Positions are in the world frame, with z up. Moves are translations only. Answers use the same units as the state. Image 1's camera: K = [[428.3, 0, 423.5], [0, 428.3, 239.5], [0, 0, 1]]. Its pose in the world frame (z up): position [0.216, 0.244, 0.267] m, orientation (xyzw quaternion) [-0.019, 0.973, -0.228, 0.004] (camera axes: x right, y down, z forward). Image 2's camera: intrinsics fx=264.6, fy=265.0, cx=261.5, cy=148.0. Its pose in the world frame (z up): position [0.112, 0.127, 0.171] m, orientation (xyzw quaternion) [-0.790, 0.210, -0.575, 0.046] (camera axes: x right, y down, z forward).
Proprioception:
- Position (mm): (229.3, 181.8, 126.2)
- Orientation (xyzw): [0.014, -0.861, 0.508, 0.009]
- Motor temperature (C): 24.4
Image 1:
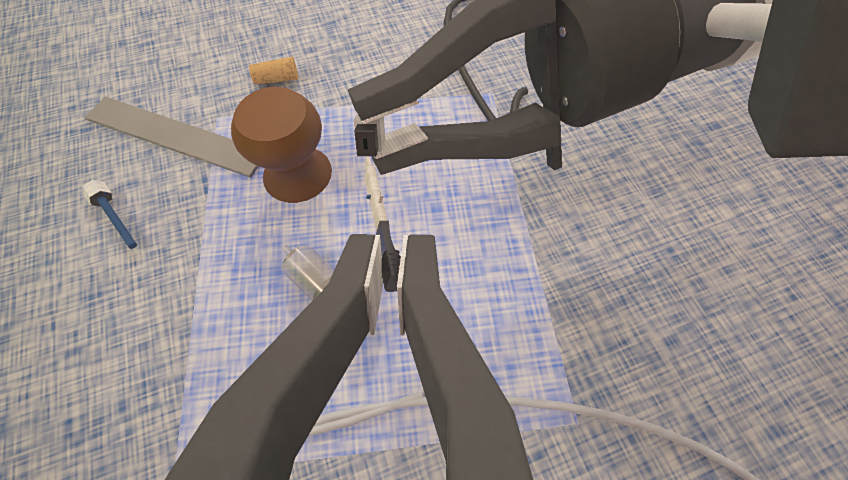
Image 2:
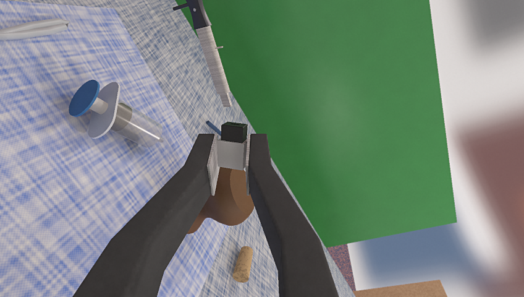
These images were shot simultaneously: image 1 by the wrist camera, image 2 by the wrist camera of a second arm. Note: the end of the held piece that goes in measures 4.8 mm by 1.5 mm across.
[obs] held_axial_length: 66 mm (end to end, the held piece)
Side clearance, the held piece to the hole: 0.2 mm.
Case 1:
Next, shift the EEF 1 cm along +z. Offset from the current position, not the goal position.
(0.0, 0.0, 10.0)
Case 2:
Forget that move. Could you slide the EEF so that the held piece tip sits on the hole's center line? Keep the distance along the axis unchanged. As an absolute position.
(231.2, 180.1, 129.5)
